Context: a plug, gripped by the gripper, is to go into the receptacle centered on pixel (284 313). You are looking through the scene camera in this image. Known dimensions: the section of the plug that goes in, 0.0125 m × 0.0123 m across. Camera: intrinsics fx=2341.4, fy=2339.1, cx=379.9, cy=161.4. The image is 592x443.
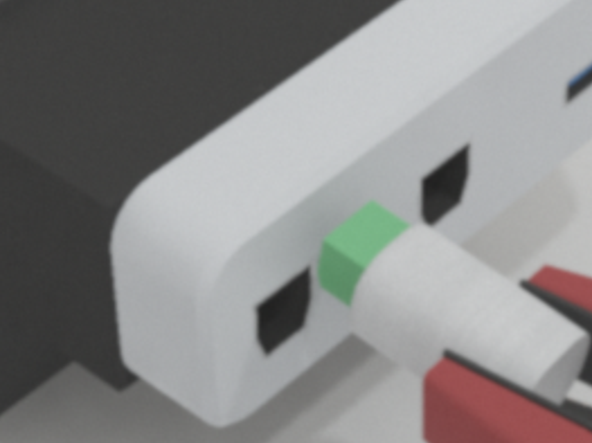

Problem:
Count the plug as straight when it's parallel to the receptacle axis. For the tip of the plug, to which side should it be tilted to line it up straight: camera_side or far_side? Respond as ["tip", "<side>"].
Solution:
["tip", "far_side"]
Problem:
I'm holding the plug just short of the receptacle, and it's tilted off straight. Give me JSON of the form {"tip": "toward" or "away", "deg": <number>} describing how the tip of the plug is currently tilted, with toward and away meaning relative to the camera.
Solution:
{"tip": "toward", "deg": 9}
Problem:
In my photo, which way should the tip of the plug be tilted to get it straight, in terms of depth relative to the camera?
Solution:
Away from the camera
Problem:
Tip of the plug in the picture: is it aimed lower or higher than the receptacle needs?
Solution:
higher
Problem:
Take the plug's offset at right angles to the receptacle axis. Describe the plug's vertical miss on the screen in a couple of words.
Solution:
Too far up
